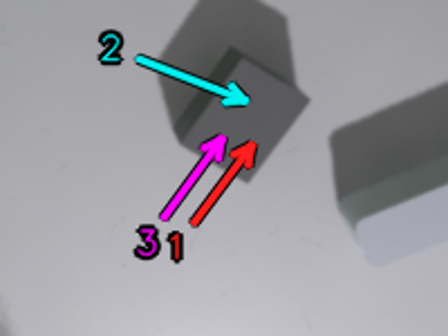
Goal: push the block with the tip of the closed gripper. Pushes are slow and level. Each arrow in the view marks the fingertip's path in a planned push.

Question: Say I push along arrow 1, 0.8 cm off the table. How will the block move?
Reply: It slides, and turns counterclockwise by about 35° (seen from above).
